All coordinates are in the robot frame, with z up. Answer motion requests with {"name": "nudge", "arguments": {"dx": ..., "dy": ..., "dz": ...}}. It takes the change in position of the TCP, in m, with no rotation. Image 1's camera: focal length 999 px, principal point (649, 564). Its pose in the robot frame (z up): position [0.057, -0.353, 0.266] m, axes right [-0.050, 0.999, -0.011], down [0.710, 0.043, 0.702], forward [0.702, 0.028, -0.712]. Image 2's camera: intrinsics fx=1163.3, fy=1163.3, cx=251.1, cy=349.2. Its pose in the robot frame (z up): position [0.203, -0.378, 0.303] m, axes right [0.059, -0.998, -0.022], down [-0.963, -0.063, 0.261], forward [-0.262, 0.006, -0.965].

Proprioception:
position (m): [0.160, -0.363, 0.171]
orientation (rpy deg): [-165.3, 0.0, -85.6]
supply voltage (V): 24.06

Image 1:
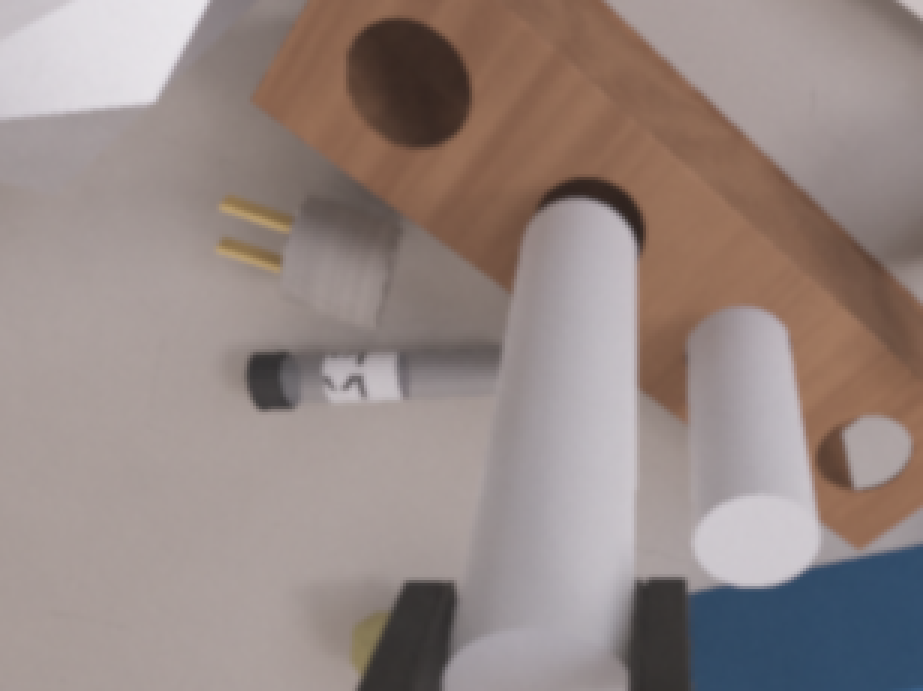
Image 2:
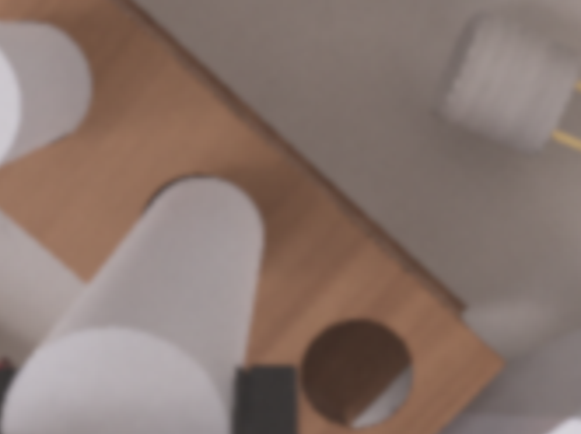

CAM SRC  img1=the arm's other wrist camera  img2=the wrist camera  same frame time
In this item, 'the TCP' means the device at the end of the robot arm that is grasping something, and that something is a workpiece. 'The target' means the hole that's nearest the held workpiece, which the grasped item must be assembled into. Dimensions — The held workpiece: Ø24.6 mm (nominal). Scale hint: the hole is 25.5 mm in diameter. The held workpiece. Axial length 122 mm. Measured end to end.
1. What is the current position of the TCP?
[0.160, -0.363, 0.171]

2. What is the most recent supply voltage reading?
24.06 V

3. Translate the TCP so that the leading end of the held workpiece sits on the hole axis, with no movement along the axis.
{"name": "nudge", "arguments": {"dx": -0.001, "dy": 0.002, "dz": 0.000}}
